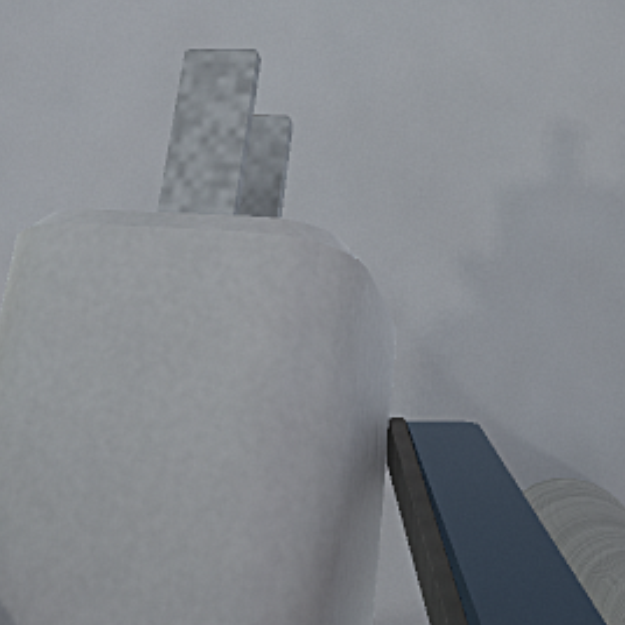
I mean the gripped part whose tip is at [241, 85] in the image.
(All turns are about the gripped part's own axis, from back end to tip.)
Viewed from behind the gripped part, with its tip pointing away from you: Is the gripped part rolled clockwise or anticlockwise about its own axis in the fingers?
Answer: anticlockwise

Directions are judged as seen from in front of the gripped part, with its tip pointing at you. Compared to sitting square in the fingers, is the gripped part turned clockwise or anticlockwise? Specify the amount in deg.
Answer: clockwise, 16°

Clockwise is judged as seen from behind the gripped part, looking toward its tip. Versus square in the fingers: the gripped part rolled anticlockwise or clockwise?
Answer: anticlockwise

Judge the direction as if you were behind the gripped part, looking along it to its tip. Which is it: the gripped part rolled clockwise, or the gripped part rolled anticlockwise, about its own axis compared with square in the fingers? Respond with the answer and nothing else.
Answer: anticlockwise
